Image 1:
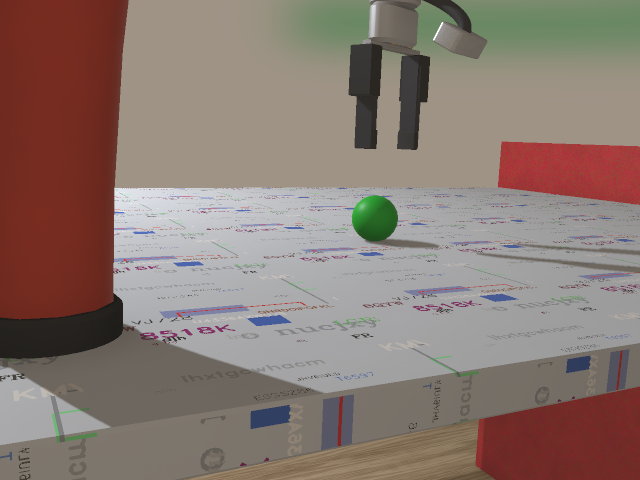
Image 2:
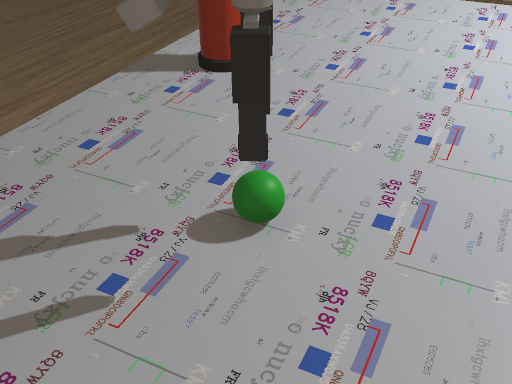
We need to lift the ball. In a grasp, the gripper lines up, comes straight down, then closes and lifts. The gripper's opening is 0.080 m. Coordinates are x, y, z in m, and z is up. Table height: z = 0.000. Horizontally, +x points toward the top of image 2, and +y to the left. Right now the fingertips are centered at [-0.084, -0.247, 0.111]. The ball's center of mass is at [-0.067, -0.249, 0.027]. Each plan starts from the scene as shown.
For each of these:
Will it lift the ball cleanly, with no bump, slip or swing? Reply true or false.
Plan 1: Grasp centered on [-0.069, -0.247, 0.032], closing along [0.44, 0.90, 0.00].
true
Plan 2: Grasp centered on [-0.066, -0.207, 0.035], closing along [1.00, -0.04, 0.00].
false
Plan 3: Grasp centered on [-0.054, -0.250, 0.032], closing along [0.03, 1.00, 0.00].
true
